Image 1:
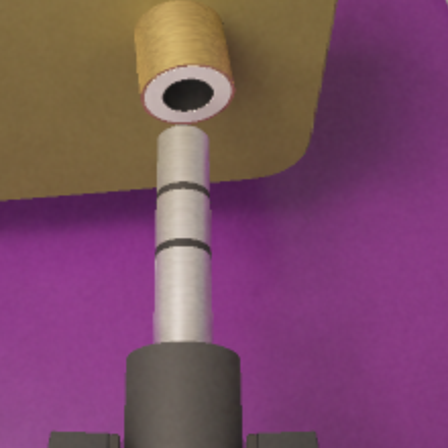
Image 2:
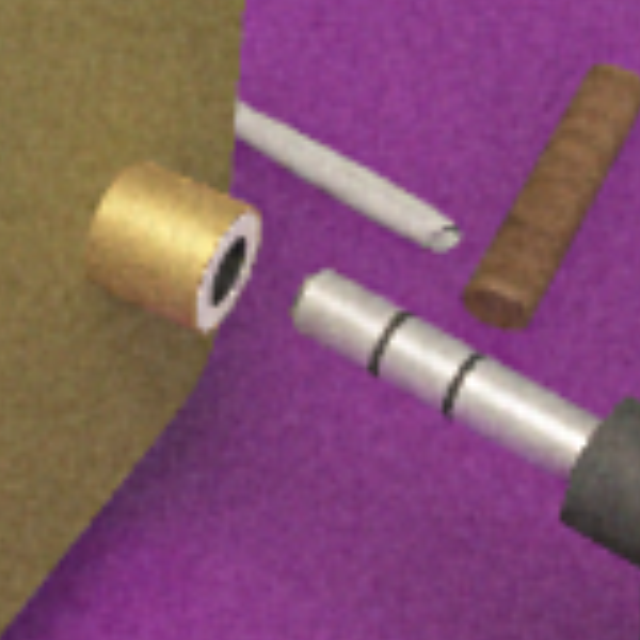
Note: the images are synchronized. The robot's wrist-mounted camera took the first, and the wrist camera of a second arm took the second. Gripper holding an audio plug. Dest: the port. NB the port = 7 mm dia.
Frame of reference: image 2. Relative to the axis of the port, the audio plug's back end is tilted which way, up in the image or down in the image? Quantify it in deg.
down, 5°
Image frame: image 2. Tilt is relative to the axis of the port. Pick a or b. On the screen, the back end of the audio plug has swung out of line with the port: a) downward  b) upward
a
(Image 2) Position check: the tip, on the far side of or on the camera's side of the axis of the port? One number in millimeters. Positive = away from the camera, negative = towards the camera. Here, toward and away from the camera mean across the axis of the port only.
-3.3
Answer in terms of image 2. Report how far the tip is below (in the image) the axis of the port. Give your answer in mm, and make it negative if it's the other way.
-0.9
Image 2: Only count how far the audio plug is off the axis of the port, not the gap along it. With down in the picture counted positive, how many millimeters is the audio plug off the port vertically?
-0.9 mm
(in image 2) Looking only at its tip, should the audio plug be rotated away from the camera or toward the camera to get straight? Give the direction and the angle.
Toward the camera, 4°
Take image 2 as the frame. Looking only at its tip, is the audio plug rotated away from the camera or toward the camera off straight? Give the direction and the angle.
Away from the camera, 4°
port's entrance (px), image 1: (187,95)
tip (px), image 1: (183,135)
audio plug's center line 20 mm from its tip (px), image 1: (183,278)
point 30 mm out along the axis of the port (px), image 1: (217,297)
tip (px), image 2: (305,295)
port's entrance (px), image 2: (228,271)
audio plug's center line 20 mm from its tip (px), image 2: (495,403)
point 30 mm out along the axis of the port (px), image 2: (522,404)
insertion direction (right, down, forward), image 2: [-0.86, -0.37, 0.36]
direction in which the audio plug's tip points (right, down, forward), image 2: [-0.80, -0.43, 0.42]
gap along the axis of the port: 8.8 mm
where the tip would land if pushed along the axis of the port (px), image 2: (221,258)
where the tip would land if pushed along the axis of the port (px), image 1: (176,81)
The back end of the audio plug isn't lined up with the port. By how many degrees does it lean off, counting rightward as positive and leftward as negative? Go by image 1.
-6°
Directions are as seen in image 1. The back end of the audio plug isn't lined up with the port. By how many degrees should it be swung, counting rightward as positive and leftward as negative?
+6°
